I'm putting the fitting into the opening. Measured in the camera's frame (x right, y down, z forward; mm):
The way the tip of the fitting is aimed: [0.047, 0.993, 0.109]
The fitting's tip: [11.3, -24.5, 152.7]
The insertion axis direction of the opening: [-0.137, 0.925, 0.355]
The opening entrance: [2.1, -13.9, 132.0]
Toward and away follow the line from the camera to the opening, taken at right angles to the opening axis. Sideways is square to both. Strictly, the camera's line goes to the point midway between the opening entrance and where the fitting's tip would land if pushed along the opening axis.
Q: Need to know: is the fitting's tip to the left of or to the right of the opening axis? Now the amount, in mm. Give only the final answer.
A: 6.9 mm right
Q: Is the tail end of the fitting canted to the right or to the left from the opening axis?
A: left
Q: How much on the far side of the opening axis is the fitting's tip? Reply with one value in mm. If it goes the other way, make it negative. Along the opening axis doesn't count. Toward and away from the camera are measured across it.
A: 23.8
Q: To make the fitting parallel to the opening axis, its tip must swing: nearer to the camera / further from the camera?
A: further
